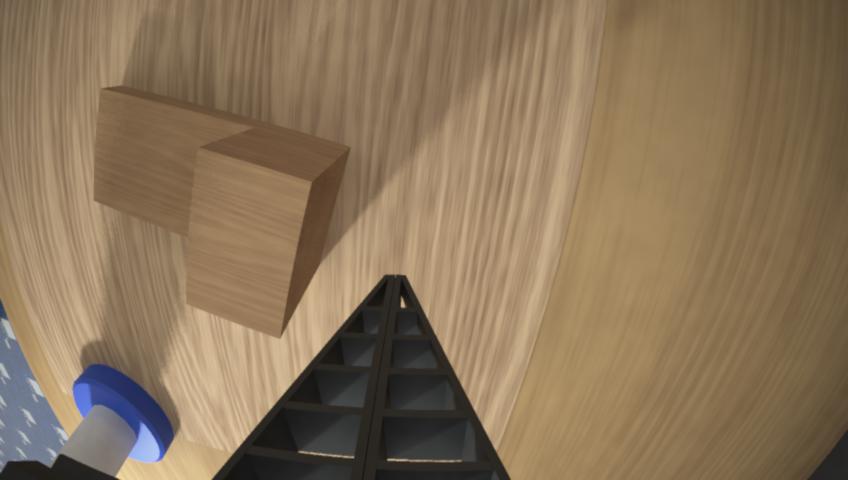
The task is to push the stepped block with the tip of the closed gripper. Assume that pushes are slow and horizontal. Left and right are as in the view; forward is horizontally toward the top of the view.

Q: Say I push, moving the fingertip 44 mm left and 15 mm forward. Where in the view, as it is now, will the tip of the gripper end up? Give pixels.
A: (262, 239)

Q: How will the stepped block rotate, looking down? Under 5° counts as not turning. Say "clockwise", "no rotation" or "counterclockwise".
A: no rotation
